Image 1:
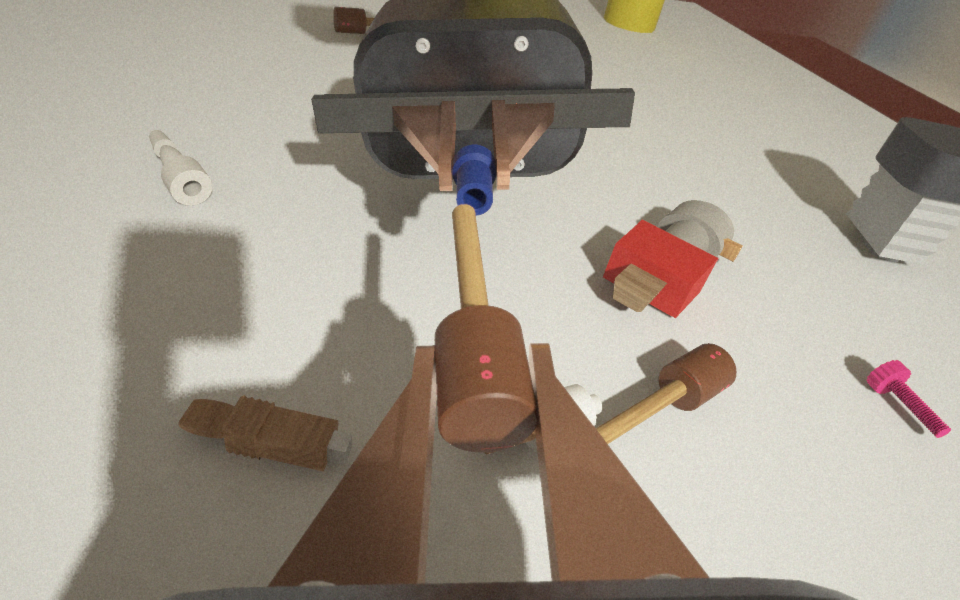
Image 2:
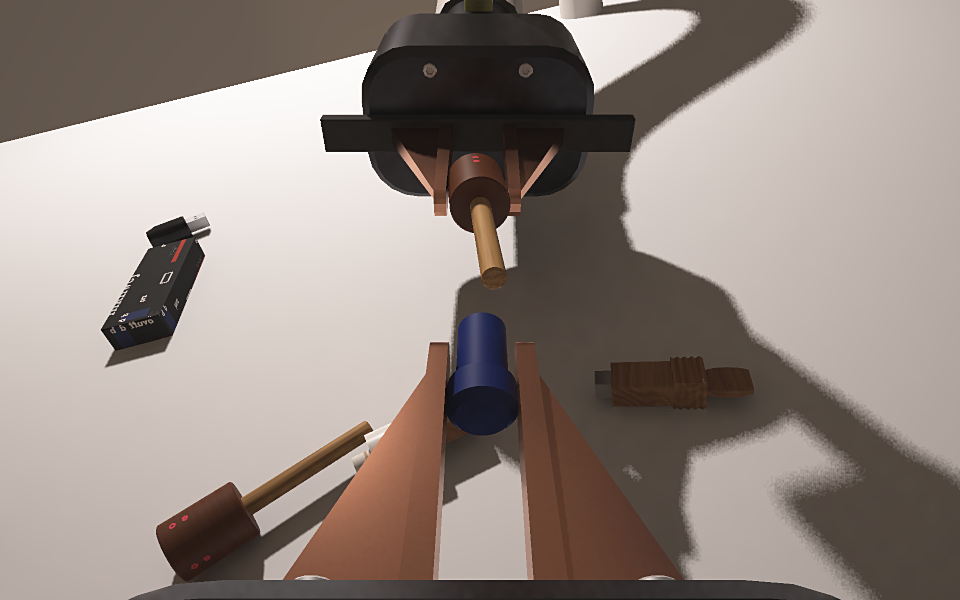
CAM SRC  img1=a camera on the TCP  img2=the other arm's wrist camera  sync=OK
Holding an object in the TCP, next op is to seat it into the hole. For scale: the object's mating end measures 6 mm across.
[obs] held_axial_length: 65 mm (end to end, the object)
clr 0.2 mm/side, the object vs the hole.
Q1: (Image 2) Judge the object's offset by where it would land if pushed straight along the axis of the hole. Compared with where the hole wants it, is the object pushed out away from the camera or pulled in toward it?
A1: Pulled in

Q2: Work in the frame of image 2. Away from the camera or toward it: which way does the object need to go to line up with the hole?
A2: away

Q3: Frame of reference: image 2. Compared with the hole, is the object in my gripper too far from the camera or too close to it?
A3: It's too close to the camera.

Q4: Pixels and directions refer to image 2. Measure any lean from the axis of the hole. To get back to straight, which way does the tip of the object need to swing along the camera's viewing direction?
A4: Away from the camera

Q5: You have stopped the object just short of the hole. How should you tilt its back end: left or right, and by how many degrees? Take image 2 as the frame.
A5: Right, 4.5°

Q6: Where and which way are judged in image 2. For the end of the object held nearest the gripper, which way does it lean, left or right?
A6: left

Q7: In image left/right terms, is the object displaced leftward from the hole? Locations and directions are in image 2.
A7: No

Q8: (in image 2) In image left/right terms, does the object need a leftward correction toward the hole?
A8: Yes

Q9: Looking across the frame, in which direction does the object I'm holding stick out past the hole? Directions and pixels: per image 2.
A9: To the right.
